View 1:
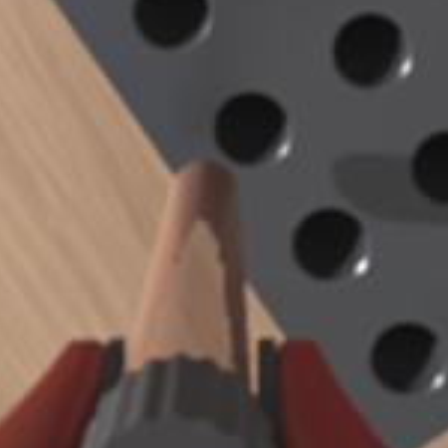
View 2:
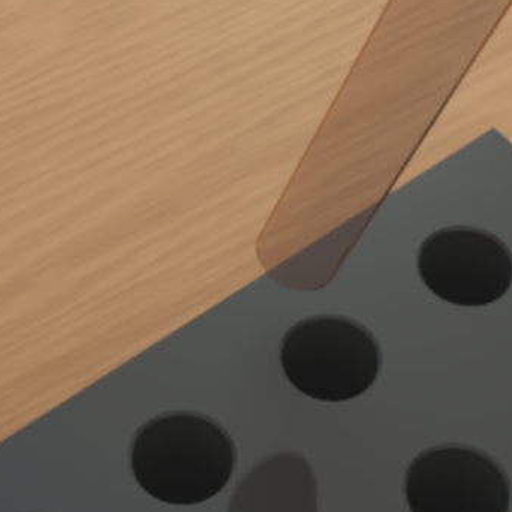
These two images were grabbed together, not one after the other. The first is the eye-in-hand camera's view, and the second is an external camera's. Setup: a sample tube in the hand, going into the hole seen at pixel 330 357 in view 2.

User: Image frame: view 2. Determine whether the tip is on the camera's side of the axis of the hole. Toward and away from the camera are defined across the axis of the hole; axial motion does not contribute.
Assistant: No
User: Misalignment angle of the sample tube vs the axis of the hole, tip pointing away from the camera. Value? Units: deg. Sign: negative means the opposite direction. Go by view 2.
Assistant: -3
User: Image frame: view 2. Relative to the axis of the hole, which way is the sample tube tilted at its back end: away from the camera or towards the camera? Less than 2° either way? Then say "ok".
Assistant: Away
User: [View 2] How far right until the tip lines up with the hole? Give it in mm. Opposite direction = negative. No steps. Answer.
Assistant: 7.7
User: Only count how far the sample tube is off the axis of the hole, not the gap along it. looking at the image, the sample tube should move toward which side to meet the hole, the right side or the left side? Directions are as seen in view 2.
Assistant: the right side
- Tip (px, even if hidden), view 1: [205, 196]
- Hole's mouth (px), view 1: [251, 130]
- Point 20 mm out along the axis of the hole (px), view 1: [253, 180]
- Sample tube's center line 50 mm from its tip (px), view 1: [195, 294]
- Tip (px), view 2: [295, 257]
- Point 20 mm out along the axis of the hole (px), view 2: [343, 285]
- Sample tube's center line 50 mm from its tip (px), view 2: [432, 29]
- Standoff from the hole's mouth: 14.8 mm
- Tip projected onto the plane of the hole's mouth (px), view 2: [287, 311]
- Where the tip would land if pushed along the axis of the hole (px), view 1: [208, 157]
